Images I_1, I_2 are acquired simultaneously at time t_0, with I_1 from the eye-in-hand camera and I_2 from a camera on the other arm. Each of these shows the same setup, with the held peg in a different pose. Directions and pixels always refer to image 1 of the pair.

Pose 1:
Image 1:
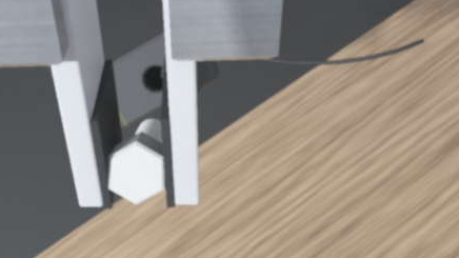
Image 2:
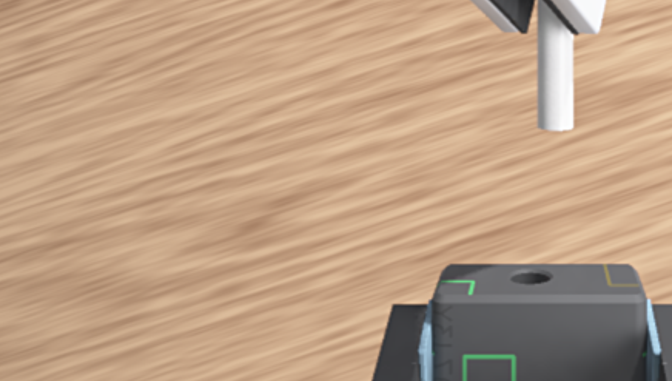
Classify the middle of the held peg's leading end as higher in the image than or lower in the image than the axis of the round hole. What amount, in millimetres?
lower, 11.4 mm

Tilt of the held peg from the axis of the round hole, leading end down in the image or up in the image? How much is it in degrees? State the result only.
0°

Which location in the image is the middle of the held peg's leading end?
(152, 133)

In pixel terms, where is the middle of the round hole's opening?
(156, 78)

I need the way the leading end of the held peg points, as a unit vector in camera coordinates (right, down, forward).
[0.04, -0.12, 0.99]

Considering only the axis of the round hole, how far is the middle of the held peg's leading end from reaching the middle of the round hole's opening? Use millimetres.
26.5 mm

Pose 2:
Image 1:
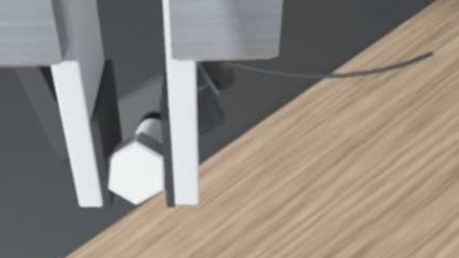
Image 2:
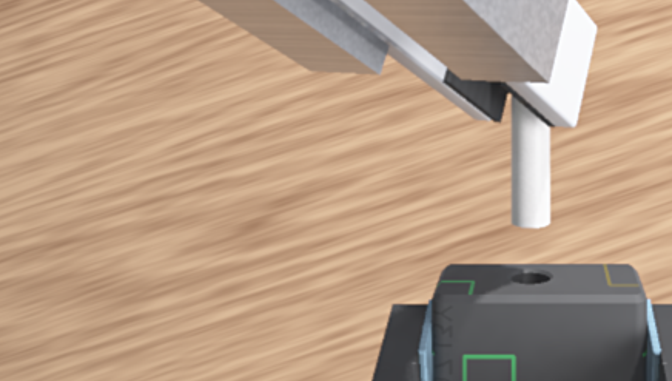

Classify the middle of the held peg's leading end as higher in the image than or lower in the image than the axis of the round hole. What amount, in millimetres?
0.0 mm

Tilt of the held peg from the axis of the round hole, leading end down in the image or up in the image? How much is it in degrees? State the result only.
0°

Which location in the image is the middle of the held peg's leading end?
(152, 133)

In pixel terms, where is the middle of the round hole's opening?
(155, 126)

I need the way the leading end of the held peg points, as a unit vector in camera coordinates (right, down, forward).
[0.04, -0.12, 0.99]

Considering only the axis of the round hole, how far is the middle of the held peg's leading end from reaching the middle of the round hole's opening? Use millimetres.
10.2 mm

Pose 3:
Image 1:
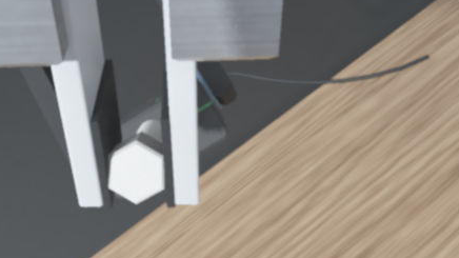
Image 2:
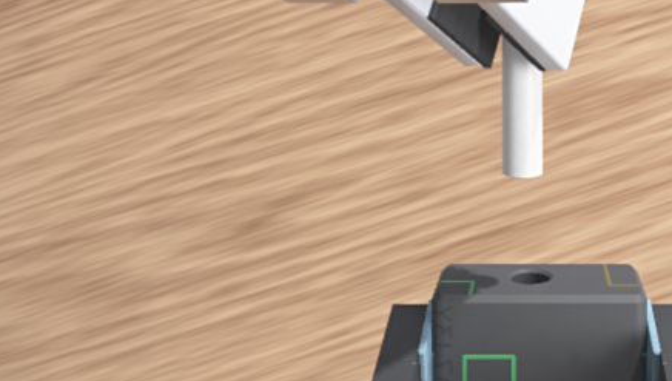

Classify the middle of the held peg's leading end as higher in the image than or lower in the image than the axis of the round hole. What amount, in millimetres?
higher, 5.8 mm

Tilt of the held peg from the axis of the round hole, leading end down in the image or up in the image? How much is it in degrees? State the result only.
0°

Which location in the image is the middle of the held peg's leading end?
(152, 134)

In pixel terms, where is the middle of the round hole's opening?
(164, 142)

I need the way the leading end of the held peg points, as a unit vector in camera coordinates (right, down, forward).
[0.04, -0.11, 0.99]

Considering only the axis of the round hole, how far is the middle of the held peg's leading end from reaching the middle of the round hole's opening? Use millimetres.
20.8 mm

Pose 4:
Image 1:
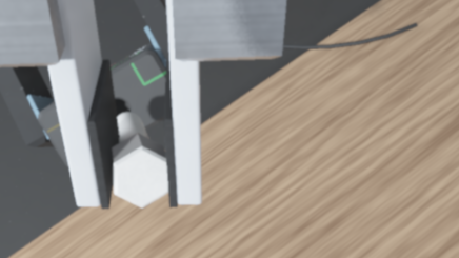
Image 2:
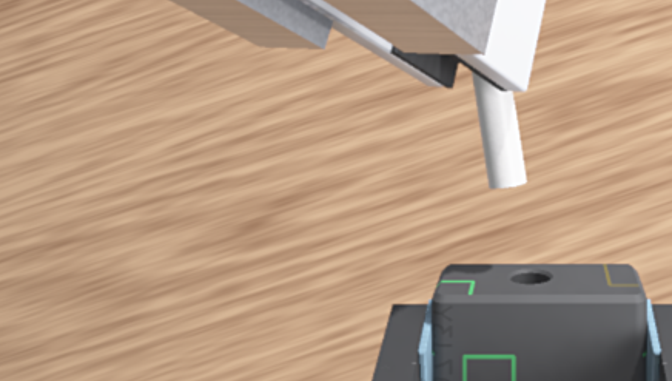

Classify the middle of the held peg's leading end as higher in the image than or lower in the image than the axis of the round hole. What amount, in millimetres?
lower, 0.1 mm

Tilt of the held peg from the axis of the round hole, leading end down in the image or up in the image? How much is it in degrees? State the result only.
0°

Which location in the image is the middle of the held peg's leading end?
(128, 126)

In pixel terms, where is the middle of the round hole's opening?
(116, 112)

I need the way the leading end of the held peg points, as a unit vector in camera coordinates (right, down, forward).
[-0.14, -0.19, 0.97]

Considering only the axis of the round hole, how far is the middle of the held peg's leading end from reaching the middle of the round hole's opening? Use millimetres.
16.7 mm

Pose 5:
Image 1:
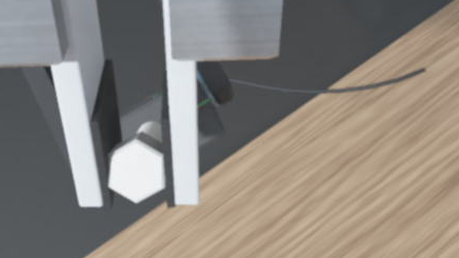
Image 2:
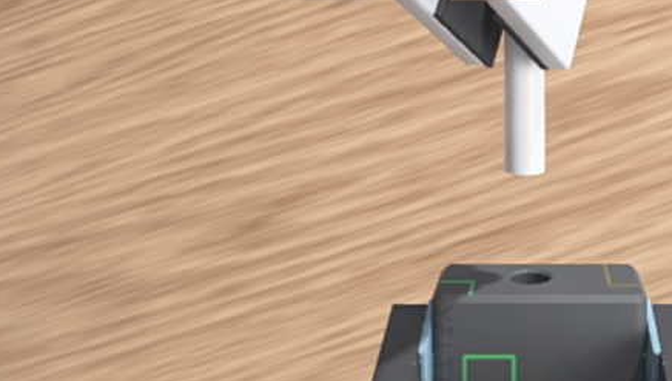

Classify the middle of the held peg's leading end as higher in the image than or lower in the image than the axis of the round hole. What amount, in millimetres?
higher, 3.8 mm

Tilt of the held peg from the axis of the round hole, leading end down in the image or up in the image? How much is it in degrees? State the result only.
0°

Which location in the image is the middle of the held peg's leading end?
(152, 136)

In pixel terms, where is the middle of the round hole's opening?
(160, 138)

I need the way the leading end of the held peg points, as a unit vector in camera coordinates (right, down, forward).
[0.03, -0.10, 0.99]

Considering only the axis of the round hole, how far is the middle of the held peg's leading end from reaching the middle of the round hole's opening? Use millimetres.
20.7 mm

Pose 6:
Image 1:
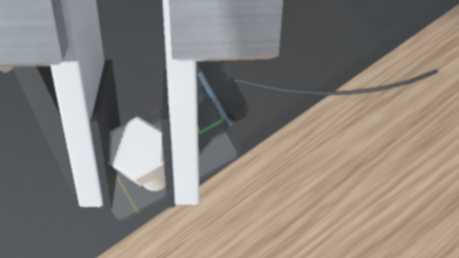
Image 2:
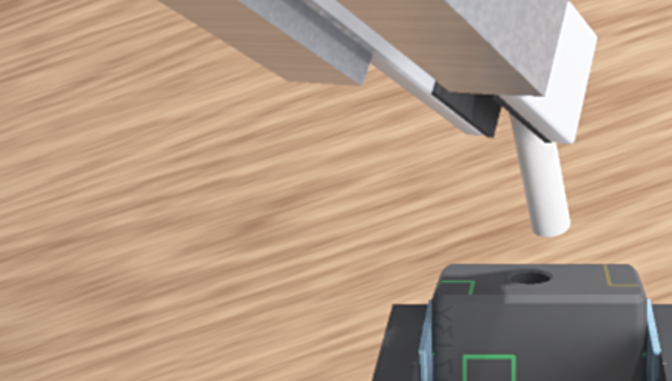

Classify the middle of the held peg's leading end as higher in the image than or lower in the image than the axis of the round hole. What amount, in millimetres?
lower, 1.6 mm

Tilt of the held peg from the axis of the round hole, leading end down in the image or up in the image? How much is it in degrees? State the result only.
down, 21°

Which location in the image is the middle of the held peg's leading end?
(154, 176)

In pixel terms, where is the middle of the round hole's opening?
(170, 161)

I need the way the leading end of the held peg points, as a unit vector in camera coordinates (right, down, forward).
[0.05, 0.26, 0.96]

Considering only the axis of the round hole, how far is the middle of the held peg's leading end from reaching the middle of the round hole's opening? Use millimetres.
9.7 mm
